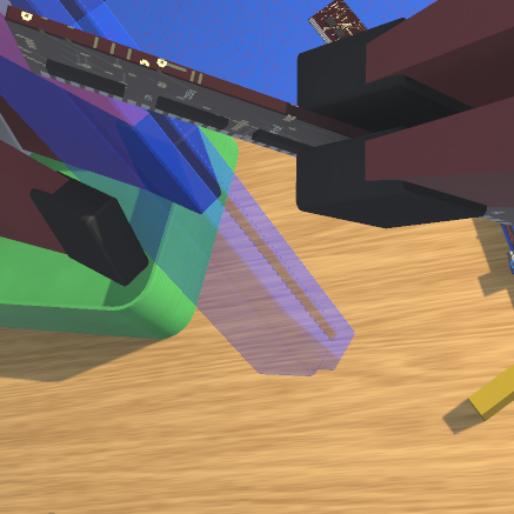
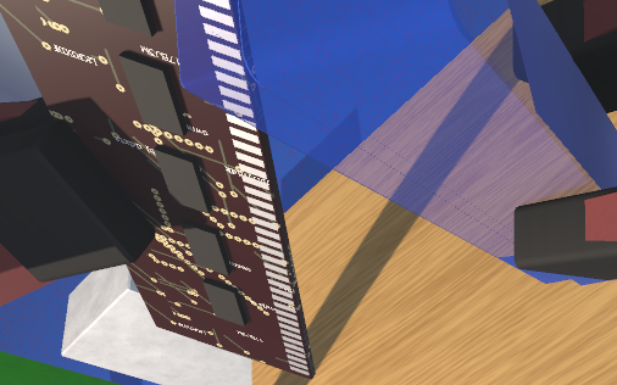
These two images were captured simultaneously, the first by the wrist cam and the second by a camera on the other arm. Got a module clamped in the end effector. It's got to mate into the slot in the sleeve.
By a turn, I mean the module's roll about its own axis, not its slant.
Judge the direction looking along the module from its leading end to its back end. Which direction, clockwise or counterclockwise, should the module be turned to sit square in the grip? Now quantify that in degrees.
clockwise, 12 degrees

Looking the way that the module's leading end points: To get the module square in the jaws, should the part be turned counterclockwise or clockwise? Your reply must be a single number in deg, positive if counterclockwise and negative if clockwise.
12

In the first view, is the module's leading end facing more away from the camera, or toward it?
away
